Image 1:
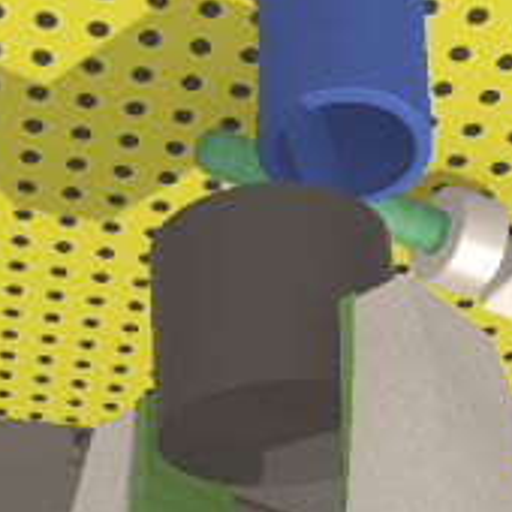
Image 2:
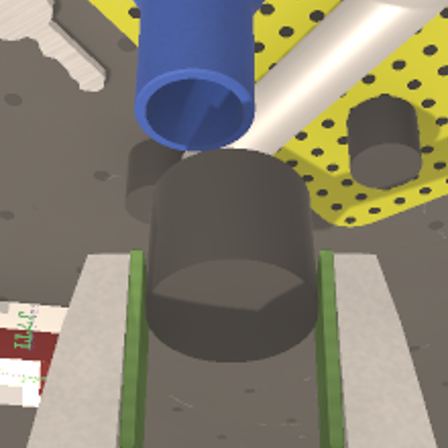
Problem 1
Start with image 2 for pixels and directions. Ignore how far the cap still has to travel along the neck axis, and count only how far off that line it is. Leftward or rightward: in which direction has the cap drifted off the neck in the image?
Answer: Rightward
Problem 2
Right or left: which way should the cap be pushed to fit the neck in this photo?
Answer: It should be pushed to the left.
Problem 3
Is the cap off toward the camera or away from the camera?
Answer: away from the camera
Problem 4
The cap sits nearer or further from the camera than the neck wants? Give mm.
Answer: Further, 4.5 mm.
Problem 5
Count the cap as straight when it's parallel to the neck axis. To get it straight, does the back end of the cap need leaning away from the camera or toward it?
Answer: Away from the camera
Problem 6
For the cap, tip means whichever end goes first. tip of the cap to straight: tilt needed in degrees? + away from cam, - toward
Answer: -7°
